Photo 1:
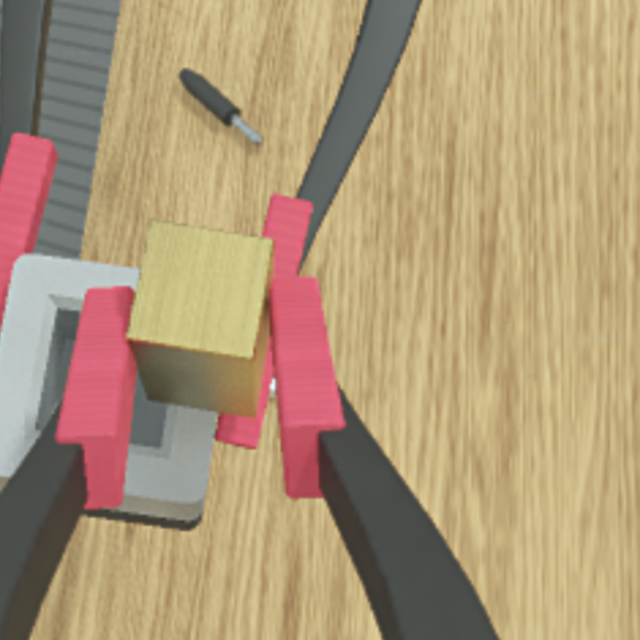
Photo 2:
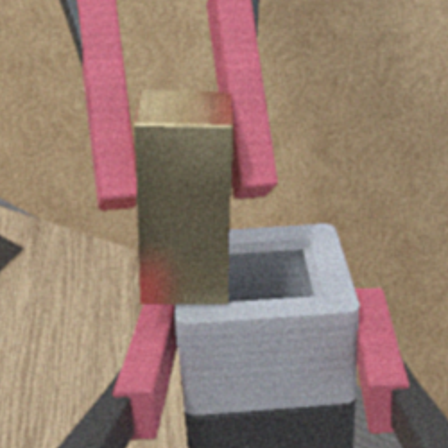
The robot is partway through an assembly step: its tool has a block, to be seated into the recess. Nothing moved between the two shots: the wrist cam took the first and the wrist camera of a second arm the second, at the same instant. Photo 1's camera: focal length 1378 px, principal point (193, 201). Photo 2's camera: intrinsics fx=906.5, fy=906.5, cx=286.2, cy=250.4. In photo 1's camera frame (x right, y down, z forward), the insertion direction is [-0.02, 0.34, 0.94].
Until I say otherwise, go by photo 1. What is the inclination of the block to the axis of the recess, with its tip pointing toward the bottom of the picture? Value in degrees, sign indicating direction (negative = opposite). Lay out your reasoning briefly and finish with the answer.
Tip at (211, 357)
30 mm back along its center line: (203, 307)
If it were straight, that would be at (216, 309)
The difference has a component of 2.4 px toward the top of the picture
At about 6.64 px/mm, that's 2.4 / 6.64 = 0.4 mm
Its tail end leans asin(0.4 / 30) = 1° that way, so its tip points toward the bottom of the picture
Answer: +1
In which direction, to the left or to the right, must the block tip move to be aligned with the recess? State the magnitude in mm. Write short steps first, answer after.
Tip at (211, 357), recess at (107, 374)
Gap along the axis ≈ 1.2 mm
Pushed straight in, it lands at (210, 359)
Its miss has a component of 103.2 px to the right
Scale that way ≈ 6.01 px/mm
Offset = 103.2 / 6.01 = 17.2 mm
Answer: 17.2 mm left
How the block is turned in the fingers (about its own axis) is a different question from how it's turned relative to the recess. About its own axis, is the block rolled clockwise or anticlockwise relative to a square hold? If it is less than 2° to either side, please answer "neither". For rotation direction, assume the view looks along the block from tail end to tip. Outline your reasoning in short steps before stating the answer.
Across its tip, its midline runs from (158, 348) to (264, 366)
Square in the fingers, that would run from (157, 360) to (265, 354)
So it's rolled about 13° clockwise
Answer: clockwise
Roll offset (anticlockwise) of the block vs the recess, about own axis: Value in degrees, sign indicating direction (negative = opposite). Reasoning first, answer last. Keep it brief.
Across its tip, its midline runs from (158, 348) to (264, 366)
Matched to the recess, that would run from (158, 350) to (264, 364)
So it's rolled about 2° clockwise
Answer: -2
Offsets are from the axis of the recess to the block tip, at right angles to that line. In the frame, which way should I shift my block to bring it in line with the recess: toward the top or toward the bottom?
bottom
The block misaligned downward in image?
No
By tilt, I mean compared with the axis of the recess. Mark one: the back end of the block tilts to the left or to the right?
left
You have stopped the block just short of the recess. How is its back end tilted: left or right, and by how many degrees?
Left, 4°
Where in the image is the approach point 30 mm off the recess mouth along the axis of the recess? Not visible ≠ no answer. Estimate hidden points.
(98, 329)
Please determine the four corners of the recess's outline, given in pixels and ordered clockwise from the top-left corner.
(56, 305), (179, 322), (160, 446), (33, 428)
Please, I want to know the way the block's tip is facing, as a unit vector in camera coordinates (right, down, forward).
[0.05, 0.35, 0.94]
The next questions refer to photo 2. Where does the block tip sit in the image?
(185, 282)
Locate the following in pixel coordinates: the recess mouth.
(261, 269)
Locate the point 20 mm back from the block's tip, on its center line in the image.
(185, 198)
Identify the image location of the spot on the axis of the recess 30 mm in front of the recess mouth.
(257, 143)
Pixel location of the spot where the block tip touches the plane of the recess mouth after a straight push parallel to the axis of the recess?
(185, 286)
